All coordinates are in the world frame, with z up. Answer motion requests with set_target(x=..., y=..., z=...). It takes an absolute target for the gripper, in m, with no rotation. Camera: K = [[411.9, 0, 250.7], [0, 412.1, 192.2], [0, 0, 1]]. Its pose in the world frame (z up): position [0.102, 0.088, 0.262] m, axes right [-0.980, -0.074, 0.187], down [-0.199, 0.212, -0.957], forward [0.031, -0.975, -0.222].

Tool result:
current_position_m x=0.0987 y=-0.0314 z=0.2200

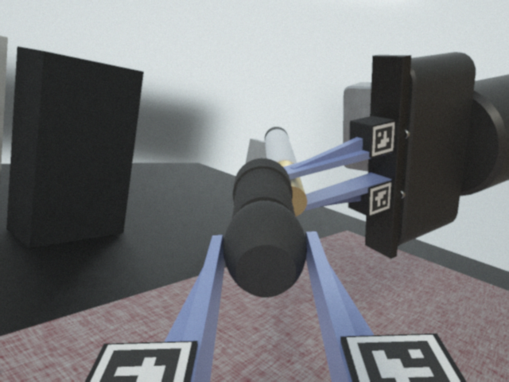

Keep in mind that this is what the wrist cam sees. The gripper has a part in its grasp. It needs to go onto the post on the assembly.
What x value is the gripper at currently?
0.0987
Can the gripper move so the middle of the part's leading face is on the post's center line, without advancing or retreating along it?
set_target(x=0.0843, y=-0.0339, z=0.2124)
